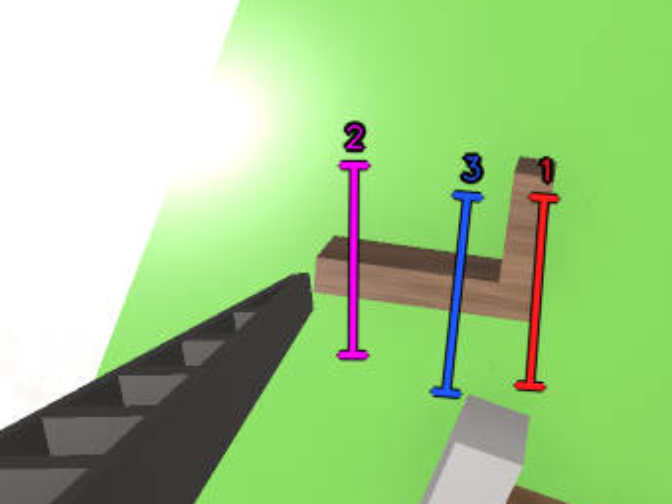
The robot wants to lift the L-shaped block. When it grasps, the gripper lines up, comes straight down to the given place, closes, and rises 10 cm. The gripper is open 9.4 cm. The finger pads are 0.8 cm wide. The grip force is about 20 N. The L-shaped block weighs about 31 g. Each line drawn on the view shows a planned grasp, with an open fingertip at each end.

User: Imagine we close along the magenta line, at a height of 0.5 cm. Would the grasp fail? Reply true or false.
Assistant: false
